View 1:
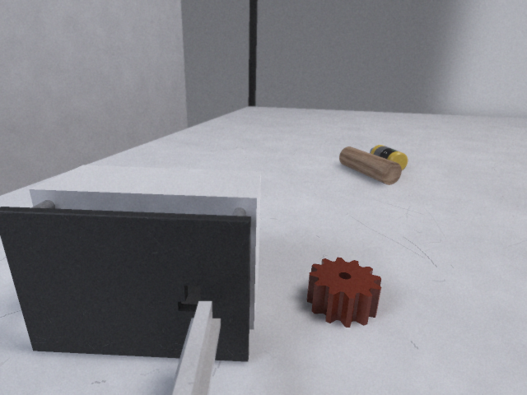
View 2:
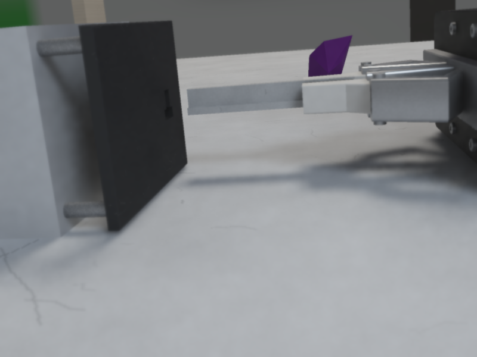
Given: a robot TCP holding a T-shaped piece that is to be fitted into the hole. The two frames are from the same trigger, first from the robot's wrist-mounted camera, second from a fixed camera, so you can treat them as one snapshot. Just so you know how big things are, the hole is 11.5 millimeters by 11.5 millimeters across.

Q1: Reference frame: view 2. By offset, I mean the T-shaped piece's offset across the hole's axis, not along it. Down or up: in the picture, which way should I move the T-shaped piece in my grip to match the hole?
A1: down

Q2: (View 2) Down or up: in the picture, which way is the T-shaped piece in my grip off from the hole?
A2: up

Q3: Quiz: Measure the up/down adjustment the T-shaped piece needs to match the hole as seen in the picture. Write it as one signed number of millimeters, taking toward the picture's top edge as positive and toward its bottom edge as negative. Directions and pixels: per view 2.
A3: -0.6 mm

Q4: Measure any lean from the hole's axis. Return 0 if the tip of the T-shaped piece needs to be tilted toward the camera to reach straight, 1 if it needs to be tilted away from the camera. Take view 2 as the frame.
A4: 1

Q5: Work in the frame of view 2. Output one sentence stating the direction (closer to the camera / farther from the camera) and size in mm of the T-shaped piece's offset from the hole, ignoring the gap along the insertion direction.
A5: The T-shaped piece is 6.2 mm farther from the camera.
